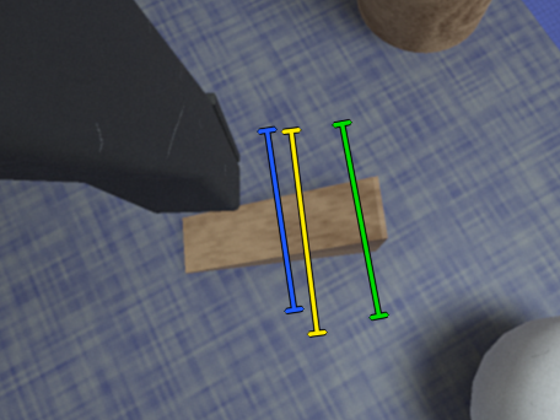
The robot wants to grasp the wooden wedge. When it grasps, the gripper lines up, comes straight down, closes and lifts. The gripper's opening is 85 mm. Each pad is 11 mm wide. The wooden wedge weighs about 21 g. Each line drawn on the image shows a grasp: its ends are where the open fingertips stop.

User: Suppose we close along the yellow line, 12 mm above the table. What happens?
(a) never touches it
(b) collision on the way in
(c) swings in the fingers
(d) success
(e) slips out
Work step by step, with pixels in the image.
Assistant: Open fingertips: (291, 130) and (317, 333)
Way in: clear.
The fingers overlap it by 12 mm from their tips.
Width at the pads: 23 mm
Once gripped, the pads press on it head-on.
Weight: about 21 g
Center of mass: (304, 227), 1 mm horizontally from the middle of where it's gripped
The pads can hold that.
Answer: d
